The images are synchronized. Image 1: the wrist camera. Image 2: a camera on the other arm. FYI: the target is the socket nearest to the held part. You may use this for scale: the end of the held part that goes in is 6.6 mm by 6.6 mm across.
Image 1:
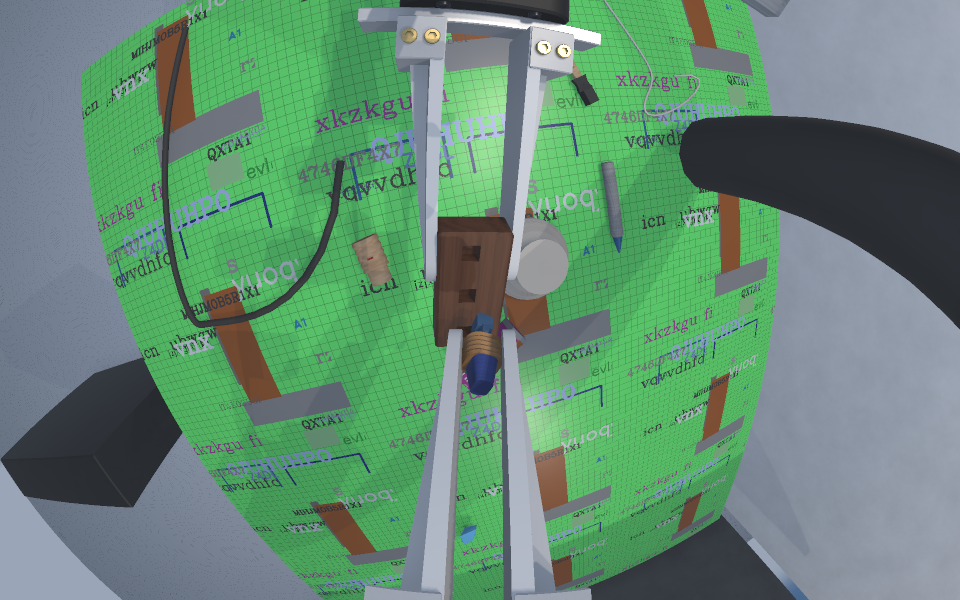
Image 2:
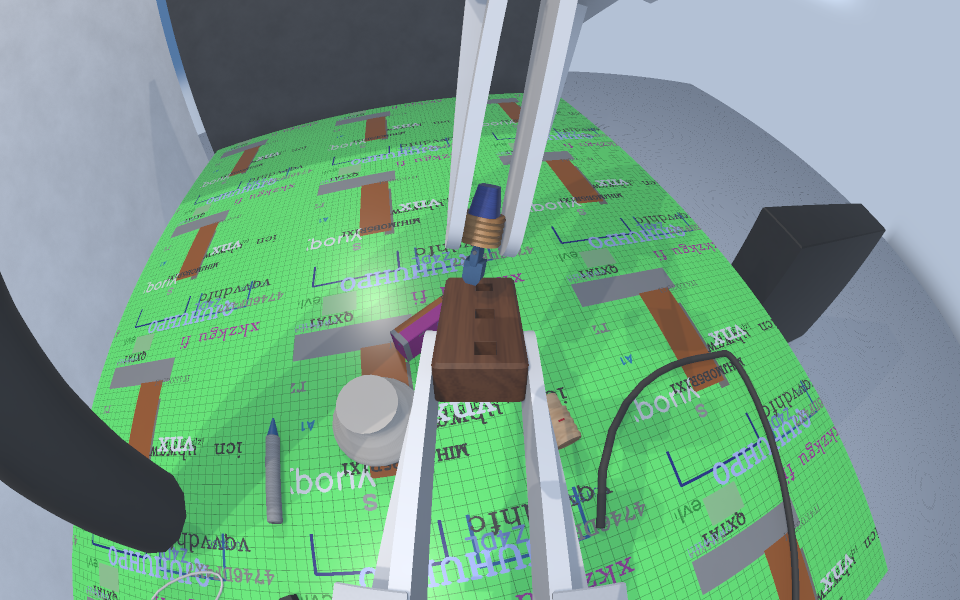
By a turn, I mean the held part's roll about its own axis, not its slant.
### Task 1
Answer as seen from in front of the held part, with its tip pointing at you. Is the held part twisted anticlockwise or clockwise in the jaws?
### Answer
Anticlockwise
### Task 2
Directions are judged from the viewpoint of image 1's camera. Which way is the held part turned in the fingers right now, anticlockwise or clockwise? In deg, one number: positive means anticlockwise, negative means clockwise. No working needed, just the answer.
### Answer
-21
